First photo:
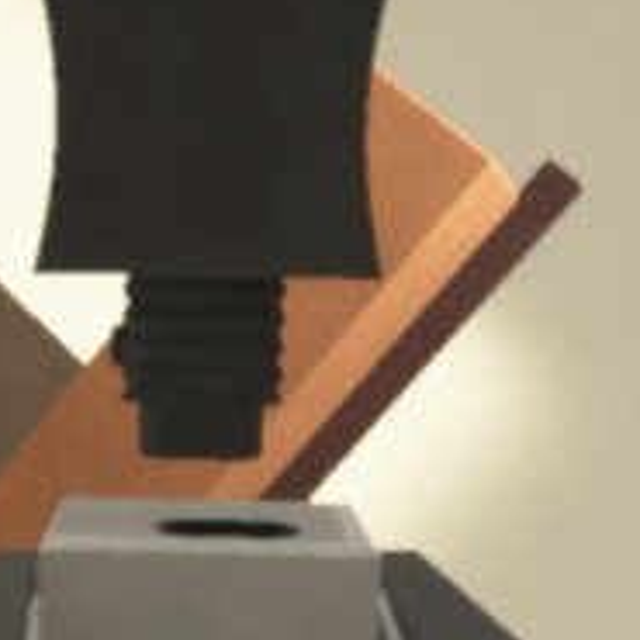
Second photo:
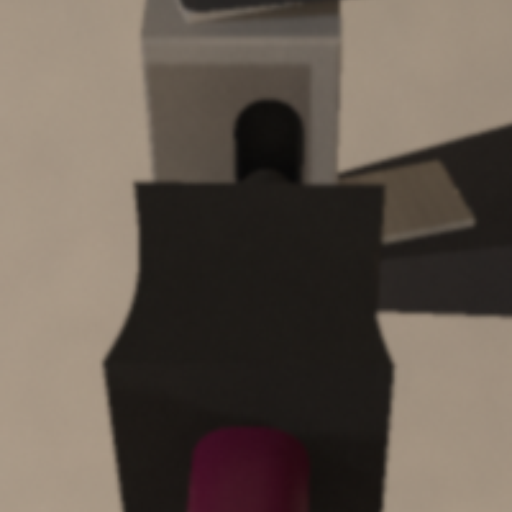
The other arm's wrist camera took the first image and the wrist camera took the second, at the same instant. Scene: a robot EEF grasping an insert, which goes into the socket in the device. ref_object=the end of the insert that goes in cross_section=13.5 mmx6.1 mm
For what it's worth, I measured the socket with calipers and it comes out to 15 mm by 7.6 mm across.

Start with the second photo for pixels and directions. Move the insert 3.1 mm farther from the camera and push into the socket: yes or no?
No. That move goes the wrong way. Move the insert 3.1 mm closer to the camera. Then slide it straight in.
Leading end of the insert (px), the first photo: (200, 456)
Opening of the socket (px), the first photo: (226, 528)
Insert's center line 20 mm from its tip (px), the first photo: (204, 270)
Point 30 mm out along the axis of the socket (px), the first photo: (234, 251)
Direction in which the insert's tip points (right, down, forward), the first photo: [-0.01, 0.99, 0.17]
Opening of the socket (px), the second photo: (269, 158)
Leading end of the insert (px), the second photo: (266, 214)
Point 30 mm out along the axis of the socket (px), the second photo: (267, 302)
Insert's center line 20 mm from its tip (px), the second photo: (261, 313)
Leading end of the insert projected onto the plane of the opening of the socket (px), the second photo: (267, 179)
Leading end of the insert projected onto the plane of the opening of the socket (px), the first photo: (198, 527)
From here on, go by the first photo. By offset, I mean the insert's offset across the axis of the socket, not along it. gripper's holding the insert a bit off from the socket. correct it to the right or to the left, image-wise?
to the right
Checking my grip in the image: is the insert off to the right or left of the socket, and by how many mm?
Left, 3.1 mm
